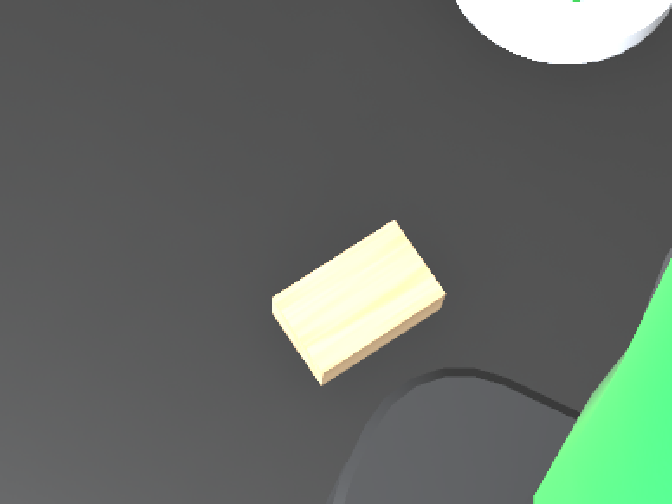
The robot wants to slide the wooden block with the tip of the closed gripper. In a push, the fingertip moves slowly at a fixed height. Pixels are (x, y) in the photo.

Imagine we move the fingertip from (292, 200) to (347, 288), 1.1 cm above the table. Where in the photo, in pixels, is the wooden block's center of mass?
(357, 303)

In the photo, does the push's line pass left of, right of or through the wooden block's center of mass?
Through it

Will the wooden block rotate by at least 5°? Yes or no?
No
